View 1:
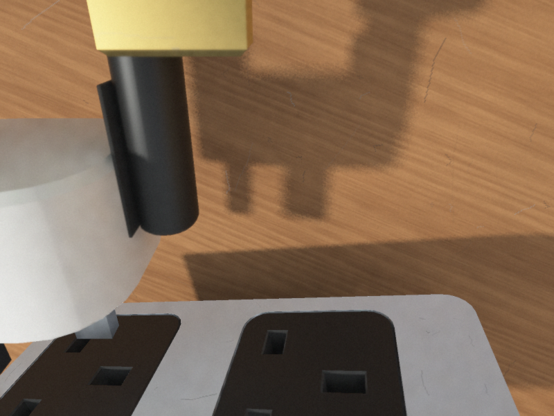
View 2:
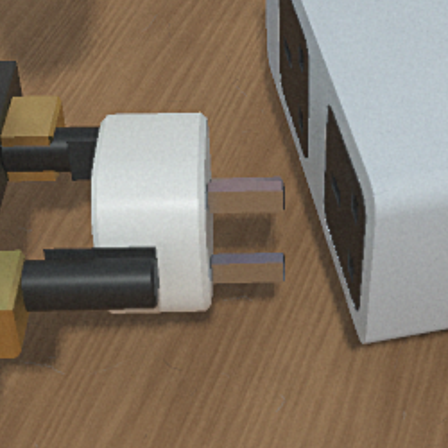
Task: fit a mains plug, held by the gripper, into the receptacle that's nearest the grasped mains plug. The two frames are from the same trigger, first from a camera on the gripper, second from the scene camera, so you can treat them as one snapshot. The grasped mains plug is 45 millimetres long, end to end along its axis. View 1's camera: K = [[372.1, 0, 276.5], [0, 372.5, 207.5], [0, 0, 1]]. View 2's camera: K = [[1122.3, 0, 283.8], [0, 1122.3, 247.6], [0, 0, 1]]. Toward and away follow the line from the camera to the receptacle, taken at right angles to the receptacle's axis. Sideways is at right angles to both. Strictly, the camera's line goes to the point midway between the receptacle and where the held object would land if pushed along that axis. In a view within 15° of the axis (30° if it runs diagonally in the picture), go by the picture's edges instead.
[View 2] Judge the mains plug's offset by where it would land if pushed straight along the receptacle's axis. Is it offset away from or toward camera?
Away

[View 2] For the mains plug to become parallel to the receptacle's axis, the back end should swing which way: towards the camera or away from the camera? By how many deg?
7° towards

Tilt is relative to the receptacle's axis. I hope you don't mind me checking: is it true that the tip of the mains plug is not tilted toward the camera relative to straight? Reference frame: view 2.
No

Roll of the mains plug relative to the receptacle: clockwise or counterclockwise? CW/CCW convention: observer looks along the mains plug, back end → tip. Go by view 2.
counterclockwise

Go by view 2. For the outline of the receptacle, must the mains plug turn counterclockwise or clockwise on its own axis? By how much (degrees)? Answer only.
10° clockwise

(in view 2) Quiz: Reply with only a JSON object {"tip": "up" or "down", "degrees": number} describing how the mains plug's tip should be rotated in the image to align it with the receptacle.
{"tip": "up", "degrees": 8}

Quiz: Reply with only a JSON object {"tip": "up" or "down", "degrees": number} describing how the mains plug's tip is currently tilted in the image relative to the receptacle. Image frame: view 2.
{"tip": "down", "degrees": 8}

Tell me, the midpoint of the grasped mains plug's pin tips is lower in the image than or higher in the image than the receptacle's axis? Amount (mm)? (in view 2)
2.5 mm higher
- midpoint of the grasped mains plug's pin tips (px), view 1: [66, 333]
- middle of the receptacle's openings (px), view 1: [84, 375]
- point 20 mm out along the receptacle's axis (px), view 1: [49, 313]
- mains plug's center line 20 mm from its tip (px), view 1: [41, 262]
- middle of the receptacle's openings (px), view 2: [342, 209]
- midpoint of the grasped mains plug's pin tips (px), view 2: [283, 209]
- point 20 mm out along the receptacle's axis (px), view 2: [265, 222]
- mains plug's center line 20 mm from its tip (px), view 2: [203, 211]
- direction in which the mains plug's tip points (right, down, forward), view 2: [1.00, -0.02, 0.02]
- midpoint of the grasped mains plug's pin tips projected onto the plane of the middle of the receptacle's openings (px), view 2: [340, 200]
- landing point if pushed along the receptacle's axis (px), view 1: [91, 378]

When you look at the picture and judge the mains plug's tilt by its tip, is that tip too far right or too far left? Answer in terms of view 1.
The tip is too far left.

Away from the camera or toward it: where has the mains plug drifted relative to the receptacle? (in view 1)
Toward it

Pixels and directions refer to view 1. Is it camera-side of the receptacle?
Yes.
